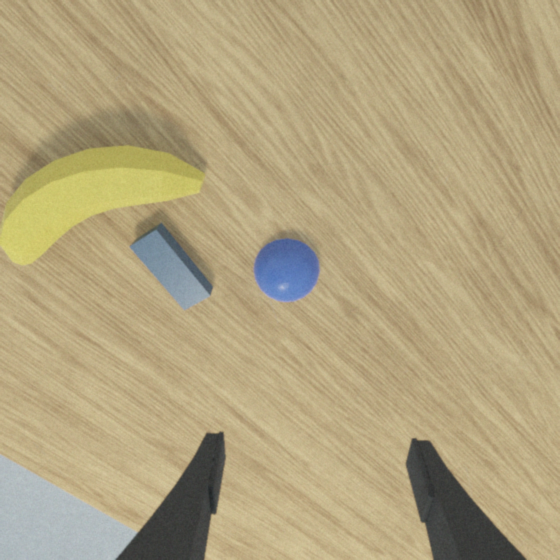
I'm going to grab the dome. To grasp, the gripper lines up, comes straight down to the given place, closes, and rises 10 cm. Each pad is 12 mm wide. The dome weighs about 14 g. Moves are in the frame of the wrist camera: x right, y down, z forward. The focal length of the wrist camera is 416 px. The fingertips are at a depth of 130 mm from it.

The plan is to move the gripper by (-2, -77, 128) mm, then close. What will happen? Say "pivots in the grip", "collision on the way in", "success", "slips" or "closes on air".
closes on air

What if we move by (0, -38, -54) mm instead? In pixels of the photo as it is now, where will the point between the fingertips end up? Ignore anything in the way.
(341, 359)

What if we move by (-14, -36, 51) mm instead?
(274, 317)

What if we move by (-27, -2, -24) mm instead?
(219, 477)

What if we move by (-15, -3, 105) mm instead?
(273, 366)
